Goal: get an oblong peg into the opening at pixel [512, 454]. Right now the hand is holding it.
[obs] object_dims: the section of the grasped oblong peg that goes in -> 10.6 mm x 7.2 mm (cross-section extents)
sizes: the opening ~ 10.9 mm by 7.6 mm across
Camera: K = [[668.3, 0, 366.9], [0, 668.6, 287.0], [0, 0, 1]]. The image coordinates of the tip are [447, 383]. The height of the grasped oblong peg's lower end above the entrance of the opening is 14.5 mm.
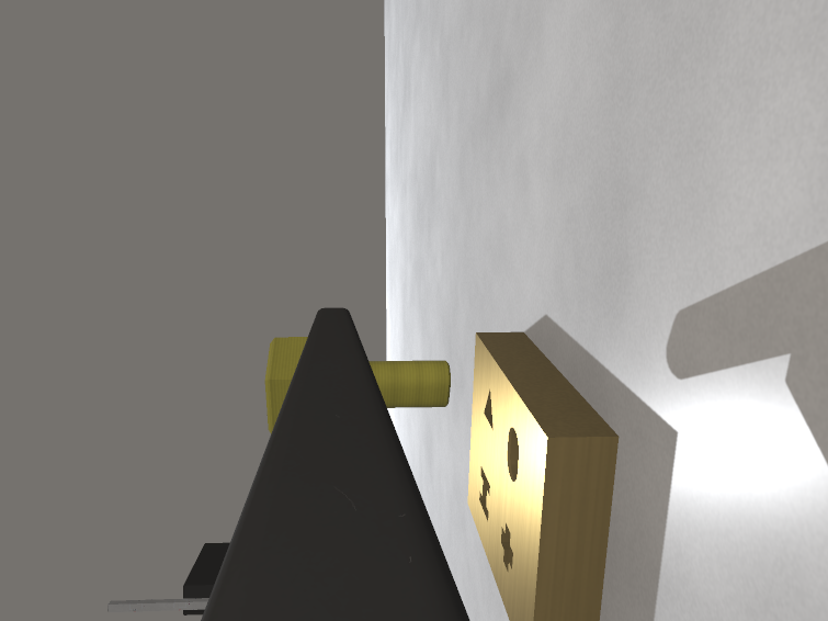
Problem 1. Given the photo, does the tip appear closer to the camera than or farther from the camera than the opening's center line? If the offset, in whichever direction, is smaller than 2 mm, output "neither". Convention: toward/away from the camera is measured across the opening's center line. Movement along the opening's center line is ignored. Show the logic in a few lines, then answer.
Tip at [447, 383], opening at [512, 454]
Gap along the axis ≈ 14.5 mm
Pushed straight in, it lands at [514, 382]
Its miss has a component of 5.7 px closer to the camera
Scale that way ≈ 1.21 px/mm
Offset = 5.7 / 1.21 = 4.7 mm
Final answer: Closer
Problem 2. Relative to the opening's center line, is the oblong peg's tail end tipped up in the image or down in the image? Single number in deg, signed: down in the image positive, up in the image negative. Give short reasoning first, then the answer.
Tip at [447, 383]
30 mm back along its center line: [307, 385]
If it were straight, that would be at [307, 385]
The difference has a component of 0.0 px up in the image
At about 4.76 px/mm, that's 0.0 / 4.76 = 0.0 mm
Its tail end leans asin(0.0 / 30) = 0° that way
Final answer: 0
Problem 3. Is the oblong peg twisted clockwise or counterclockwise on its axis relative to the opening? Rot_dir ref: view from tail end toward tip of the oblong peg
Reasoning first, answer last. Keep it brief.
Across its tip, its midline runs from [445, 401] to [449, 365]
Matched to the opening, that would run from [446, 404] to [448, 362]
So it's rolled about 16° clockwise
Final answer: Clockwise
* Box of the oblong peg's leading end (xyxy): [444, 362, 450, 404]
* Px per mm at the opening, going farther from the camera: 1.2
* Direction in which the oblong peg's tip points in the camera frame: [1.00, -0.01, 0.05]
